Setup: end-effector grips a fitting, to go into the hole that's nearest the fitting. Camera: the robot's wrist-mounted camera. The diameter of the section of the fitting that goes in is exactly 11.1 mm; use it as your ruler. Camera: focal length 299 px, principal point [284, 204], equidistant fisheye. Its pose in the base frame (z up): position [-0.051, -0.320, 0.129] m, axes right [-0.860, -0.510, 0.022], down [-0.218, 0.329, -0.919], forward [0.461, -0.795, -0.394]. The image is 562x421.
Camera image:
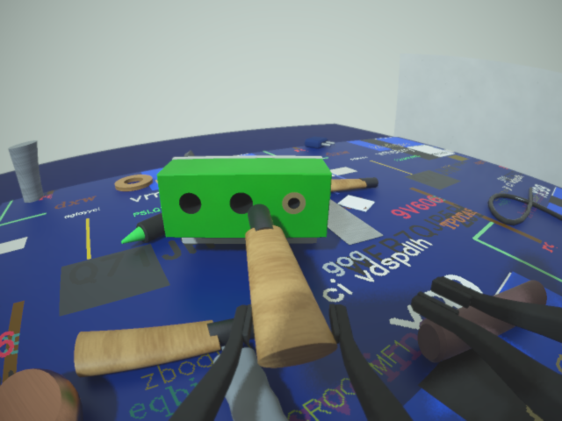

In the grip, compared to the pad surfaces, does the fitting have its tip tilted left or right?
left
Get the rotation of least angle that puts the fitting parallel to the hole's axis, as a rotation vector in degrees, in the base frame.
[7, 5, -10]
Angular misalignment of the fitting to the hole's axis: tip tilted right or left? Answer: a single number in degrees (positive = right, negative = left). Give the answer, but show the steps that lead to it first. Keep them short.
Tip at [258, 212]
50 mm back along its center line: [278, 286]
If it were straight, that would be at [255, 272]
The difference has a component of 25.5 px right
At about 2.78 px/mm, that's 25.5 / 2.78 = 9.2 mm
Its back end leans asin(9.2 / 50) = 11° that way, so its tip points left
=> -11
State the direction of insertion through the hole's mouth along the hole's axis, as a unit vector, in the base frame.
[0.56, -0.83, 0.00]
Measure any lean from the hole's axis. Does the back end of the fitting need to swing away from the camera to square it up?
No
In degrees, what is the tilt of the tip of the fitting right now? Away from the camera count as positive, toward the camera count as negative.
-7°
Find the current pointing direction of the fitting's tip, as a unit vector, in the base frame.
[0.68, -0.72, 0.15]
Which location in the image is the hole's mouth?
[241, 203]
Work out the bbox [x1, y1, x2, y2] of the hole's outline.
[229, 192, 253, 214]
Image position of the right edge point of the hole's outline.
[253, 204]
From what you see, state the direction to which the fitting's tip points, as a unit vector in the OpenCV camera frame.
[-0.22, -0.52, 0.83]
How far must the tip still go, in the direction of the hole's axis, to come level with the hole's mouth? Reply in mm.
11.3 mm
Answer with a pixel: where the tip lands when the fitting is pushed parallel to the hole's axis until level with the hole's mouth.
[258, 203]
